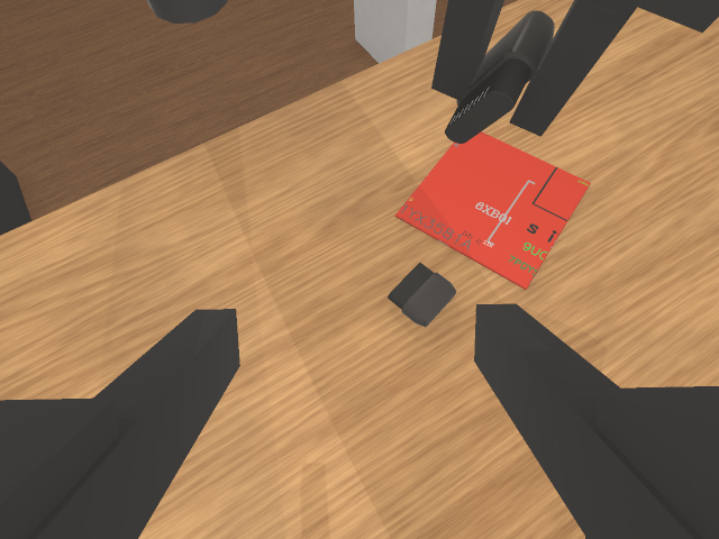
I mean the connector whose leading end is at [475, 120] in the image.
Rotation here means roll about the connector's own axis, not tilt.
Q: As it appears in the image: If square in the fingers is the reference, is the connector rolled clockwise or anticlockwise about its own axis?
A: Clockwise
